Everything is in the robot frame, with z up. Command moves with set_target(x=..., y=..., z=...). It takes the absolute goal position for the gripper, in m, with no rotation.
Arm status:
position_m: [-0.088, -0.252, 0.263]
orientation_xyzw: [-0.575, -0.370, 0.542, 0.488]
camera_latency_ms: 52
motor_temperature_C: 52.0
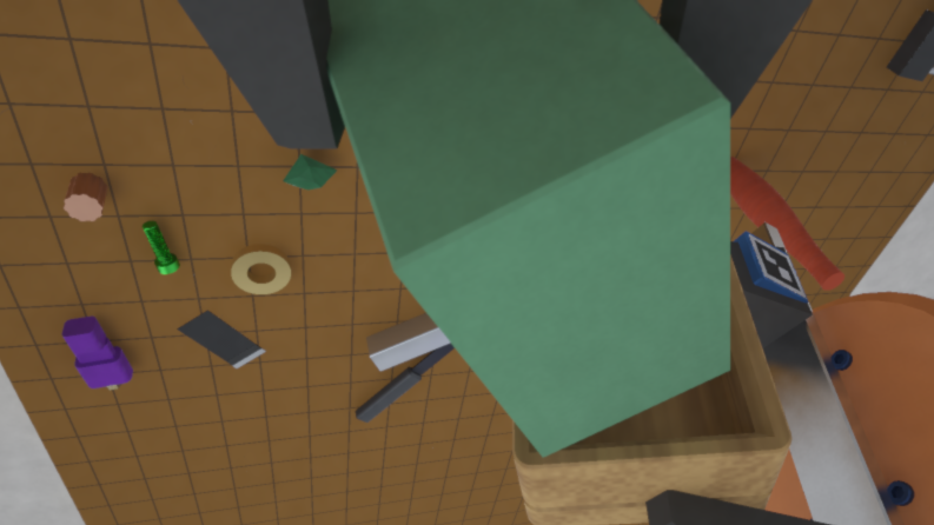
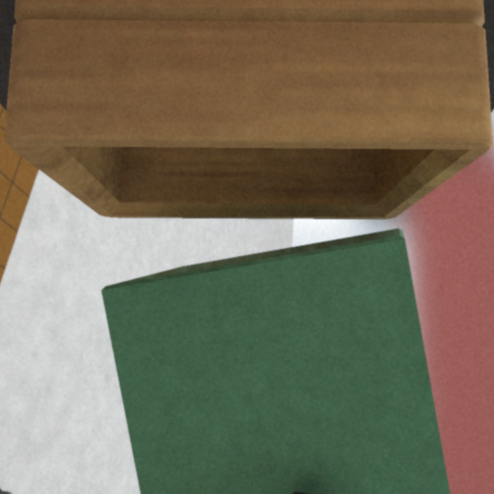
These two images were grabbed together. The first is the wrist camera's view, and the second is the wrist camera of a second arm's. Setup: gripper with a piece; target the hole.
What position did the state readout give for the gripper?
[-0.088, -0.252, 0.263]
